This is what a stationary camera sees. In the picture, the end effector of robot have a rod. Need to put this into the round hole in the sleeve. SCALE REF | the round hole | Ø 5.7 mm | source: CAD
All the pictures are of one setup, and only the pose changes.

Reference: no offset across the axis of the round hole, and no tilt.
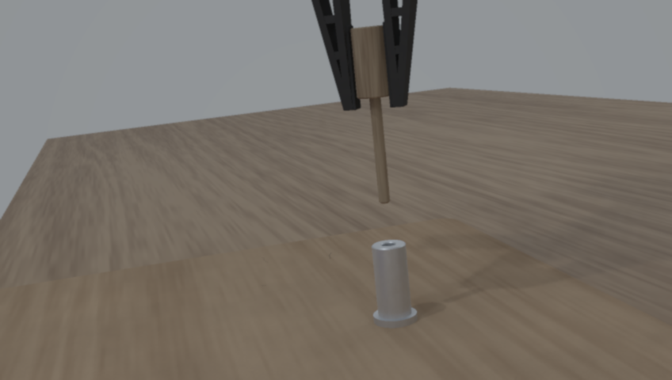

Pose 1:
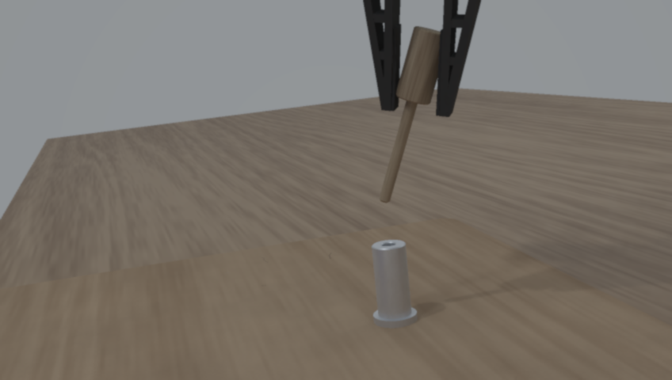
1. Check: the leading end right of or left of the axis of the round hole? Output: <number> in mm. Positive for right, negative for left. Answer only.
0

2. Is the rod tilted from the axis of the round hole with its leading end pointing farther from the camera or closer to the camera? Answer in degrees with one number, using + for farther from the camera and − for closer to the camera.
6

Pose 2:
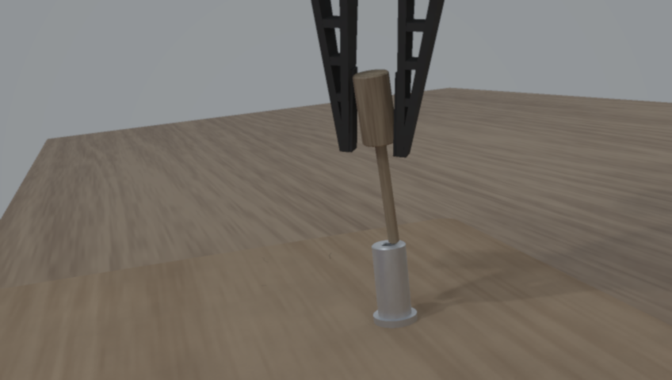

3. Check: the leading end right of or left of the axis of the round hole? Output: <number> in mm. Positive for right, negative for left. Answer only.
2

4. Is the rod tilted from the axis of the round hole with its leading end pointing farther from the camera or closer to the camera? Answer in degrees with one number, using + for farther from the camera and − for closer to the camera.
8
